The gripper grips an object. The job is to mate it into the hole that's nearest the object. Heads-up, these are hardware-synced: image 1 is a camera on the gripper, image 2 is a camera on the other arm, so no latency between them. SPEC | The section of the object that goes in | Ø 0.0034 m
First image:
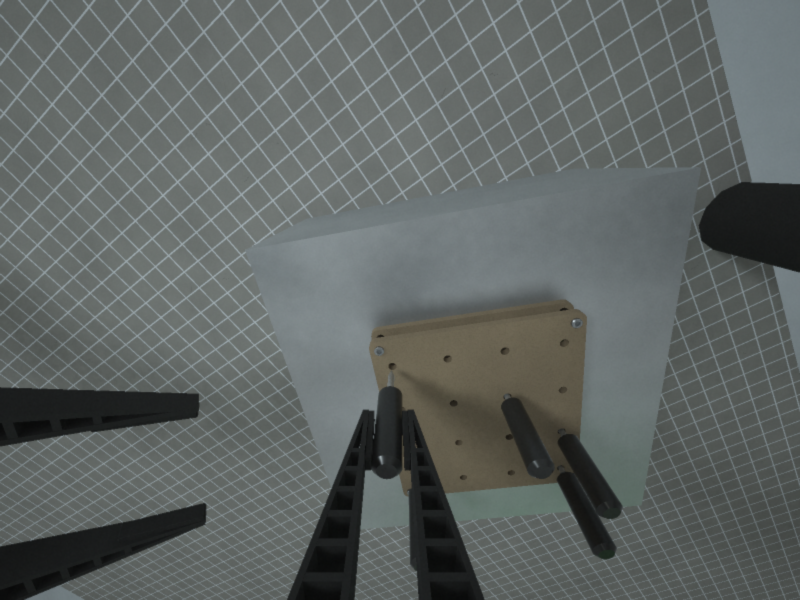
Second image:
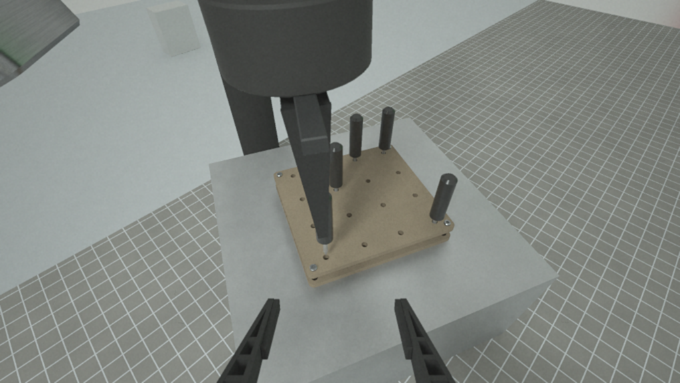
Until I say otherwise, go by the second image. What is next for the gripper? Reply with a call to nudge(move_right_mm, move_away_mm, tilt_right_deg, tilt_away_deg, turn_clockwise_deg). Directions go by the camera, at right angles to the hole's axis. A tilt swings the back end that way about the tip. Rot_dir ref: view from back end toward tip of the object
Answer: nudge(-0.1, 0.4, 0, 0, 0)
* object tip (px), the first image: (391, 370)
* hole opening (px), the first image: (392, 366)
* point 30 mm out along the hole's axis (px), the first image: (390, 402)
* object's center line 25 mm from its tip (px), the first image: (390, 400)
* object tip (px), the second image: (326, 254)
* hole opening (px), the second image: (326, 257)
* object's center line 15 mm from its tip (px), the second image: (325, 242)
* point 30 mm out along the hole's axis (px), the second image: (324, 233)
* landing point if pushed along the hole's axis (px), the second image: (326, 257)
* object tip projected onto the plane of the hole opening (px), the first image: (391, 366)
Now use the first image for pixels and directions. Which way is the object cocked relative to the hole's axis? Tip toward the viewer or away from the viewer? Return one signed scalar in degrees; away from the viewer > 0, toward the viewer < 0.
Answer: 0
